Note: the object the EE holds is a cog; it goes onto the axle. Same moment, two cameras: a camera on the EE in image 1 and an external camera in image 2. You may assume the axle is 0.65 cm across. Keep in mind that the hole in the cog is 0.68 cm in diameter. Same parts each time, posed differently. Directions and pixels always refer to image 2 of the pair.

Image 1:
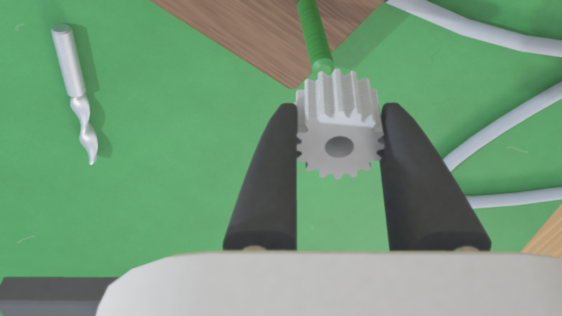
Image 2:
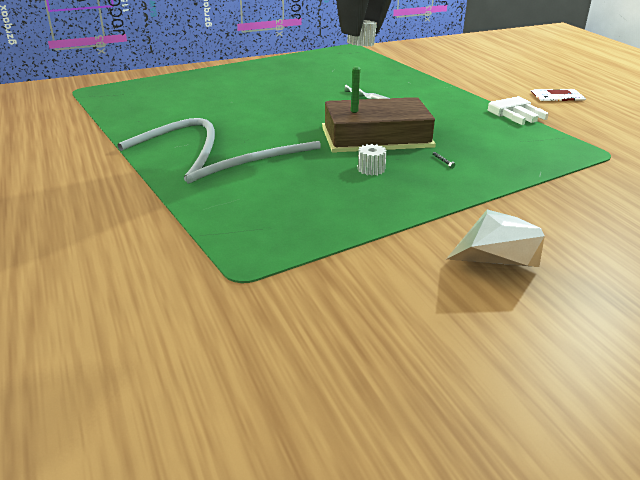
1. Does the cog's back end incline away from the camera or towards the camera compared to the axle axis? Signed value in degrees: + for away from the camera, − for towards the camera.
+5

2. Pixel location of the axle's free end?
(356, 66)

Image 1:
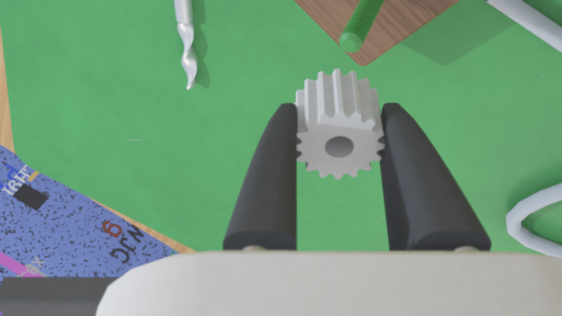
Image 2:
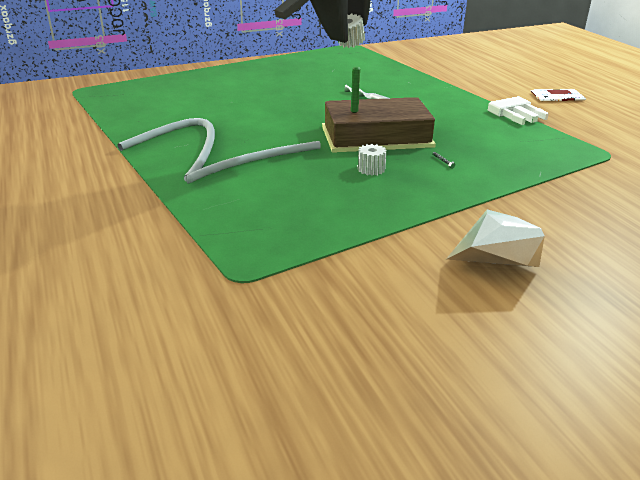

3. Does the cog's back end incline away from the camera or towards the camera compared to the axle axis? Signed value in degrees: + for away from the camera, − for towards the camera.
-17

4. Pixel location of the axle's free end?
(356, 66)
